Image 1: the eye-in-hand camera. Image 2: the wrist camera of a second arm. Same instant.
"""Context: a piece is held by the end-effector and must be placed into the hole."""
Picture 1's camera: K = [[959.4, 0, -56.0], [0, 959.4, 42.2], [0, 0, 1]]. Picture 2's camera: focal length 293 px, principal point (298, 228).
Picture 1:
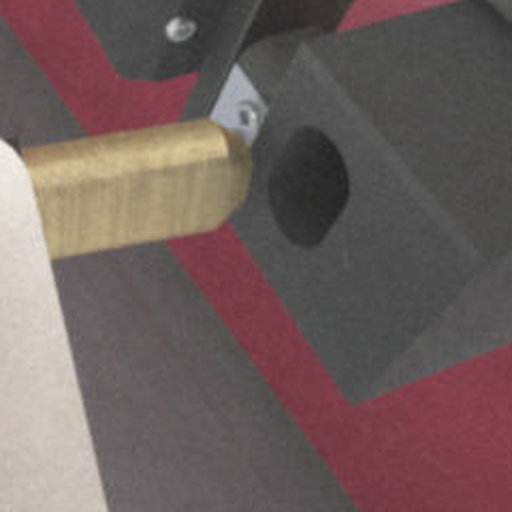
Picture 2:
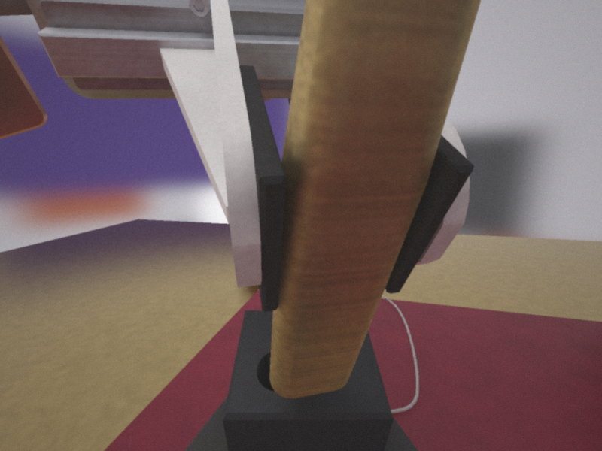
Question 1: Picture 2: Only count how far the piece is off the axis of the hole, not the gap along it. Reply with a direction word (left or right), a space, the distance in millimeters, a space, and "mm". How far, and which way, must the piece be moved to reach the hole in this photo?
left 2.6 mm
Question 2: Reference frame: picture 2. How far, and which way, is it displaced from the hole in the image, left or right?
2.6 mm right
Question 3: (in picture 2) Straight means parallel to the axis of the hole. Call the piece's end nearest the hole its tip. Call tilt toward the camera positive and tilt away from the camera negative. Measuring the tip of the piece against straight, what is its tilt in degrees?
-9°
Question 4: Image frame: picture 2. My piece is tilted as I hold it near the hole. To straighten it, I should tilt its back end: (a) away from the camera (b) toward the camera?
a
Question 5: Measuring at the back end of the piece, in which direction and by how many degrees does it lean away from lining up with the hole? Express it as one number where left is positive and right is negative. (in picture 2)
-4°
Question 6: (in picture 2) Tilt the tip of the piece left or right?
Right
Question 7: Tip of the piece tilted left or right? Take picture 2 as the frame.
Left
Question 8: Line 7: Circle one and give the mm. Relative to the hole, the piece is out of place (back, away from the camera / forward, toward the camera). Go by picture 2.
Forward, toward the camera, 6.1 mm
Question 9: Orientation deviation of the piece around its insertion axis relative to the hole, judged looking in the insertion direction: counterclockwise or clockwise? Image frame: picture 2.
counterclockwise
